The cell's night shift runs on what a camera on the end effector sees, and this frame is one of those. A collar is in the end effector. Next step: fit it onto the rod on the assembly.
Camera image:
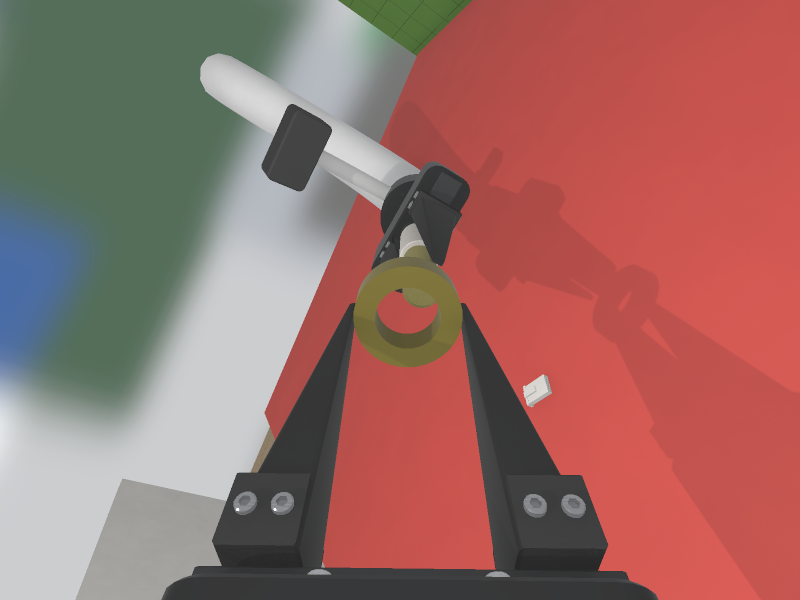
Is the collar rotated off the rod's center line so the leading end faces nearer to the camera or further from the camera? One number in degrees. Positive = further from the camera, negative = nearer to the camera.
-1
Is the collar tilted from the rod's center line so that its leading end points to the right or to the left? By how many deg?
Left, 1 degree
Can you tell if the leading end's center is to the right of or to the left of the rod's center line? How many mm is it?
Left, 7 mm
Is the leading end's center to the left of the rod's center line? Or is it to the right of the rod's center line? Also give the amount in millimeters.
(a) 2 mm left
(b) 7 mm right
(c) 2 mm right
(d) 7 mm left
d
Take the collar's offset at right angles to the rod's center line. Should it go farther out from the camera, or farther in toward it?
Farther in toward the camera, 3 mm.
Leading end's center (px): (407, 305)
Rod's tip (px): (422, 290)
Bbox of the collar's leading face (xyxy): [356, 256, 457, 350]
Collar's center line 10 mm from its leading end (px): (407, 314)
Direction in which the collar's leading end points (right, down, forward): [0.00, -0.35, 0.94]
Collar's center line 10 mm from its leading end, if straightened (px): (407, 314)
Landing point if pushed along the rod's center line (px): (407, 298)
